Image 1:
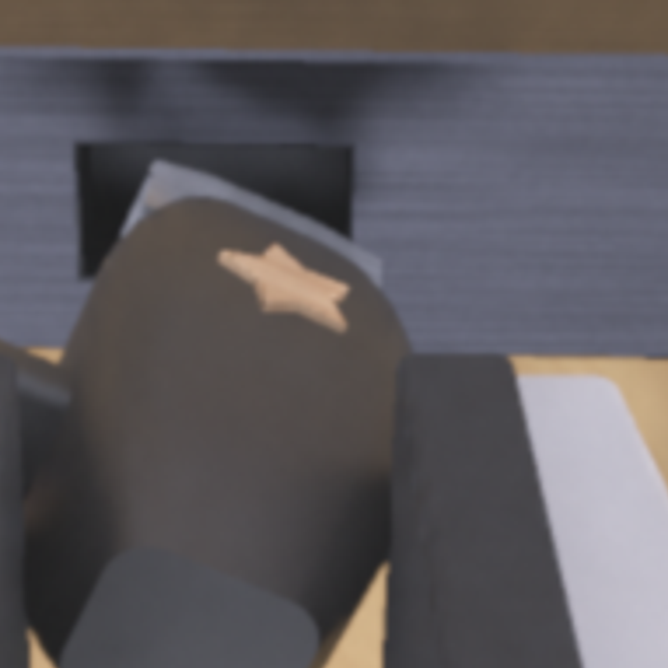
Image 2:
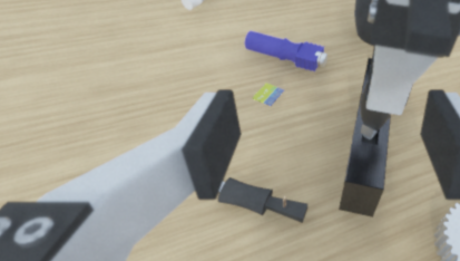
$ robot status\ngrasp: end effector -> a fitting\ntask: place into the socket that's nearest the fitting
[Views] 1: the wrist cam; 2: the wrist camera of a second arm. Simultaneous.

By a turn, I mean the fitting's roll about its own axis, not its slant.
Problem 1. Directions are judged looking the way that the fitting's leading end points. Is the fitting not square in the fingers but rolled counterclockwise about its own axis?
No
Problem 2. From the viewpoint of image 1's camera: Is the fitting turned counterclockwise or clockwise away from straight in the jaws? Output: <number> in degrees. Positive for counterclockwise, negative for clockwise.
-24
